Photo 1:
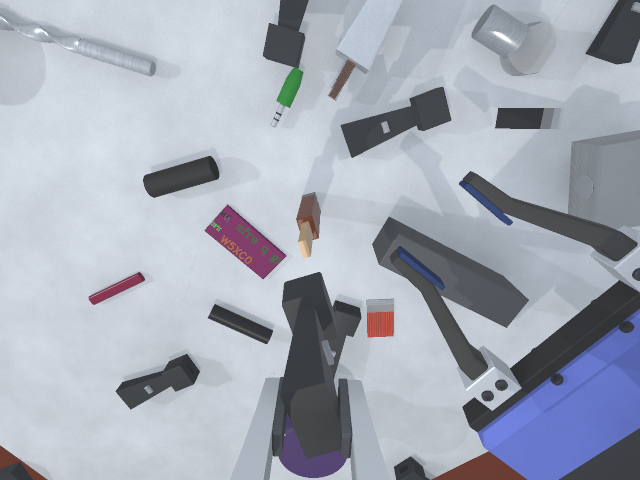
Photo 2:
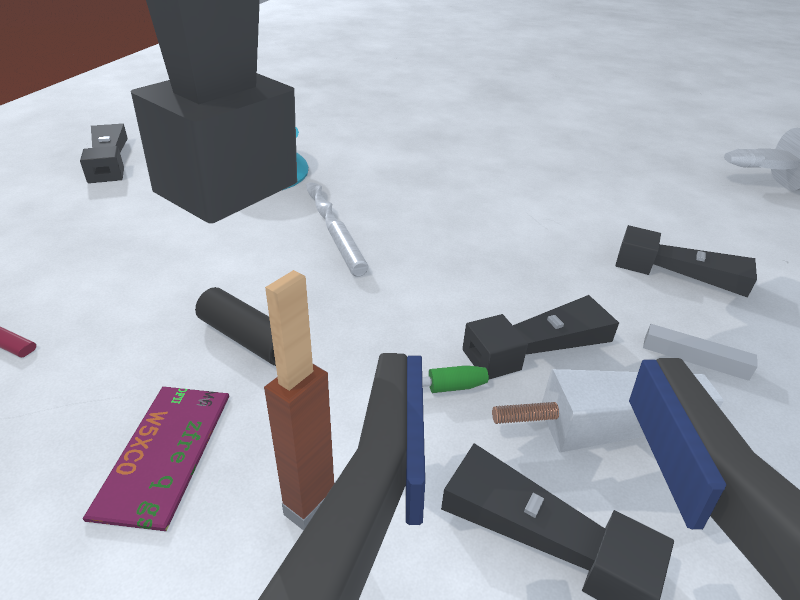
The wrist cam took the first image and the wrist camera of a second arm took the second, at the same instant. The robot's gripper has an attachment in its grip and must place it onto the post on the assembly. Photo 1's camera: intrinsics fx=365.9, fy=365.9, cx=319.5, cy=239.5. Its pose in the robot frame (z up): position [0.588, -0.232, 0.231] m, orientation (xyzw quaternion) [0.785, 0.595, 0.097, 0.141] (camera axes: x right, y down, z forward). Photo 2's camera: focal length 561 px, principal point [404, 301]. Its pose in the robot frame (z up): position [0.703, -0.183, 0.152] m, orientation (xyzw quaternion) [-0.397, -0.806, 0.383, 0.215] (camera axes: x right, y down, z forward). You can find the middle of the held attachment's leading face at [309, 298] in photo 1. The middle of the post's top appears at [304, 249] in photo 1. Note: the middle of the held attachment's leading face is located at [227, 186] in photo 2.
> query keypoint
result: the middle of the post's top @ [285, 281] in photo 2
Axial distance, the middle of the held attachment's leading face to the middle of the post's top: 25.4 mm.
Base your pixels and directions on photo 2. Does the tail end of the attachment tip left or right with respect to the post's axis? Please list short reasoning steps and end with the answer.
Leading end at [227, 186]
20 mm back along its center line: [212, 62]
If it were straight, that would be at [206, 60]
The difference has a component of 6.0 px right
At about 7.26 px/mm, that's 6.0 / 7.26 = 0.8 mm
Its tail end leans asin(0.8 / 20) = 2° that way, so its leading end points left
Final answer: right
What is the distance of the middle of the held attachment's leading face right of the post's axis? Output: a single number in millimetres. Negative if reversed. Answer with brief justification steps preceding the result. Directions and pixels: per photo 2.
Leading end at [227, 186], post at [285, 281]
Gap along the axis ≈ 25.4 mm
Pushed straight on, it lands at [247, 306]
Its miss has a component of 41.2 px left
Scale that way ≈ 5.13 px/mm
Offset = 41.2 / 5.13 = 8.0 mm
Final answer: -8.0
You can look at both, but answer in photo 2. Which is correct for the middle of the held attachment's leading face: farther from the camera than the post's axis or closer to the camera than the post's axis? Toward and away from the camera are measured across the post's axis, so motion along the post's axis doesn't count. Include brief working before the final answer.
Photo 2: leading end at [227, 186], post at [285, 281]
Photo 1: leading end at [309, 298], post at [304, 249]
Let g be the gap along the axis, d the offset away from photo 2's camera, and s the offset to the right in photo 2
s ≈ -8.0 mm
In photo 2 it looks 16.6 mm out along the axis: 0.81 g + 0.58 d + 0.02 s = 16.6
In photo 1 it looks 4.7 mm across the axis (right is positive): -0.97 d + 0.23 s = 4.7
Solving: g = 25.5 mm, d = -6.7 mm
Final answer: closer
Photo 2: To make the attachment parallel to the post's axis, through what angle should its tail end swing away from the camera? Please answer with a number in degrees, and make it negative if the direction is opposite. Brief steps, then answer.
If it were straight, the attachment would be seen about 64° from end-on
It's seen about 61° from end-on
Its tail end leans 64 - 61 = 3° closer to the camera, so its leading end points farther from the camera
Final answer: +3
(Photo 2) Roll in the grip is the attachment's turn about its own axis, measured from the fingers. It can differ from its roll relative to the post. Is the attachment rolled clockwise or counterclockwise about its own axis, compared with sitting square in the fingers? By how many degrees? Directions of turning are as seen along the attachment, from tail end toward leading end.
counterclockwise, 18°
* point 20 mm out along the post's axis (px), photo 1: [301, 268]
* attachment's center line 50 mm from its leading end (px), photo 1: [313, 393]
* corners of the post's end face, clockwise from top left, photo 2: [265, 287], [293, 269], [305, 276], [277, 293]
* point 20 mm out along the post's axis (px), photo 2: [276, 193]
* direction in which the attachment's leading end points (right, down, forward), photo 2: [-0.10, 0.76, 0.64]
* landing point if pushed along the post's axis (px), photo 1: [311, 270]
